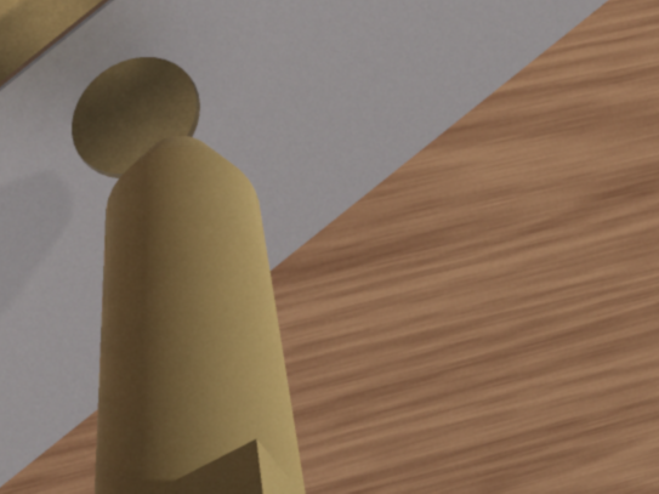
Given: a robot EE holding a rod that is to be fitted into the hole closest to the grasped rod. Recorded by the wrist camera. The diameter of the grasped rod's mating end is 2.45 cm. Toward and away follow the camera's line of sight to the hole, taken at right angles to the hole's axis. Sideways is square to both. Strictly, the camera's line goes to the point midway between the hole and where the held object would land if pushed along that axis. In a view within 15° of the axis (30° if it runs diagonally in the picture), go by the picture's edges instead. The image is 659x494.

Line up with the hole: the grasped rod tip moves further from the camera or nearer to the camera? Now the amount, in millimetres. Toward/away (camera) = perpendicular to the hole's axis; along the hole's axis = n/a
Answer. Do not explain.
3.0 mm further

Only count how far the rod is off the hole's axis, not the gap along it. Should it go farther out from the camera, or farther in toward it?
Farther out from the camera, 3.0 mm.

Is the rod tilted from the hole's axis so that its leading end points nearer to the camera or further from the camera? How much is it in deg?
11° further

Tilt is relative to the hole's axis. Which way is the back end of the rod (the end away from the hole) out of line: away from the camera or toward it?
Toward it

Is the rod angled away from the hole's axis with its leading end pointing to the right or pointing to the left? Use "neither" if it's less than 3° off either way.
right

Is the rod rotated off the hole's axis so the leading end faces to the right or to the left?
right
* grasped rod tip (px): [180, 169]
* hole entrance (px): [136, 118]
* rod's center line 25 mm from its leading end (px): [185, 253]
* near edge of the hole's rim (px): [102, 72]
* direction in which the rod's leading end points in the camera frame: [0.01, -0.41, 0.91]
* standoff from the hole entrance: 24.4 mm
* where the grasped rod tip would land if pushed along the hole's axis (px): [132, 105]
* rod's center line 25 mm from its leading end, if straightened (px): [239, 249]
